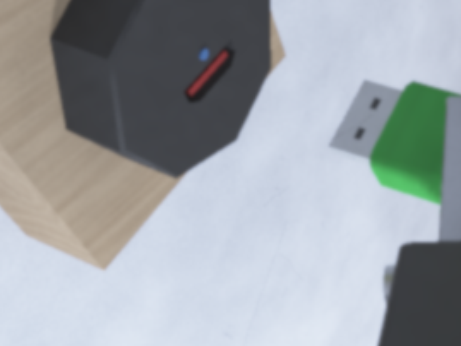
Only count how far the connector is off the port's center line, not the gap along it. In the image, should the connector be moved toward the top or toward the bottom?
Bottom
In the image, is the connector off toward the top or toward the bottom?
Top
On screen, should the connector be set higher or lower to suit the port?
lower
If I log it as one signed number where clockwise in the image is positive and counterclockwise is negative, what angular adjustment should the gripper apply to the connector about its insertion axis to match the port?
11°
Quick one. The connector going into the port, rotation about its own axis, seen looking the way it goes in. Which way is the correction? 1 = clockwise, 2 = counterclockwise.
1
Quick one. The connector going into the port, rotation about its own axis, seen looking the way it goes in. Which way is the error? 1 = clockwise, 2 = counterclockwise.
2
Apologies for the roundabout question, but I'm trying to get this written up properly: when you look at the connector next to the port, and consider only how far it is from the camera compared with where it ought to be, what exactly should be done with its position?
Move it farther from the camera
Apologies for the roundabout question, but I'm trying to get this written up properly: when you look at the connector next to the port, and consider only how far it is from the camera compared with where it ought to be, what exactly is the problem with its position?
It's too close to the camera
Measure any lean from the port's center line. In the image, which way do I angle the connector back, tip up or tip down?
Tip up
